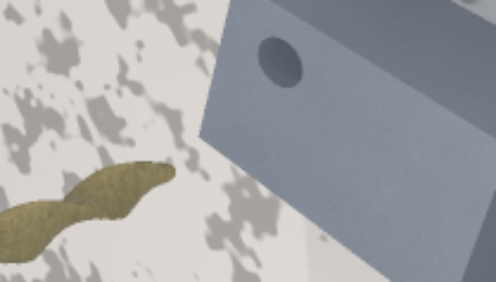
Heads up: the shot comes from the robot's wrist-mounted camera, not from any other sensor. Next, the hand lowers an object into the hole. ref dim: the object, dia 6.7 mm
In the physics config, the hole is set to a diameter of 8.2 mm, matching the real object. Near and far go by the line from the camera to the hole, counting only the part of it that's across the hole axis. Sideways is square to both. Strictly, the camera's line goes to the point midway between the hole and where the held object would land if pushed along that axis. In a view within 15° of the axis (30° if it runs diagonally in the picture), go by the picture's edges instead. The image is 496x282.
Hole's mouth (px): [279, 62]
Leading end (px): [158, 173]
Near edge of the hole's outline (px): [297, 53]
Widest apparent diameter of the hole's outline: 56 px
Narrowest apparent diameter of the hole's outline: 38 px
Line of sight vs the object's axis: 46°
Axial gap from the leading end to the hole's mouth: 36.3 mm
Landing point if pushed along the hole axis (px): [322, 86]
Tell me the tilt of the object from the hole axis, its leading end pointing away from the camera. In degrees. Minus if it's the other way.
5
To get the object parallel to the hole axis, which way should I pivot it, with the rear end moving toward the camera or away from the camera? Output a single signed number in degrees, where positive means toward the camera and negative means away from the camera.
-5
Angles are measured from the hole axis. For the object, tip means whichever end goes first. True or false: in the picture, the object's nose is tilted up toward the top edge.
False
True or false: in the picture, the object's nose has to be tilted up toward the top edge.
True
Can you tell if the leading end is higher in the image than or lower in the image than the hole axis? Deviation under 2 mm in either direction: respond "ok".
Lower
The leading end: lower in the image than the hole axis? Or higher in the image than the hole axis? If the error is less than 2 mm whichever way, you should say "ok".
Lower
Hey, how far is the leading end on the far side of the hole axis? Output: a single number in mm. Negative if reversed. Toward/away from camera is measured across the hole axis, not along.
-4.8
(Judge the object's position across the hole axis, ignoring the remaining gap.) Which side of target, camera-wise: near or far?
Near.
